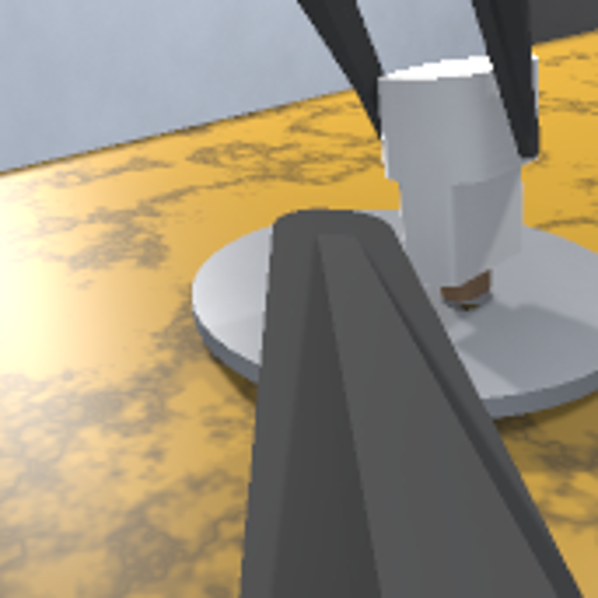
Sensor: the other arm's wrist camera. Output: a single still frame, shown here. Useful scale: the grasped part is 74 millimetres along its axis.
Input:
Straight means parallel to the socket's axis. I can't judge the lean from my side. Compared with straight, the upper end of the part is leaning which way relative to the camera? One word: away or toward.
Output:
away

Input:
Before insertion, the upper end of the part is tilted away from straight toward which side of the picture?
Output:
Left

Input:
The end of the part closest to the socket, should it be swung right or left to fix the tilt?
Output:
It should be swung left.

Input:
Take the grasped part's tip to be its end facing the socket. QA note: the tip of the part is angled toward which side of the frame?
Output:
Right

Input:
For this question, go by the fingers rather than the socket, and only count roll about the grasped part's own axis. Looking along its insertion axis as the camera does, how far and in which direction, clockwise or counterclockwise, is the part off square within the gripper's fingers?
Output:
It's 10° clockwise off square in the fingers.
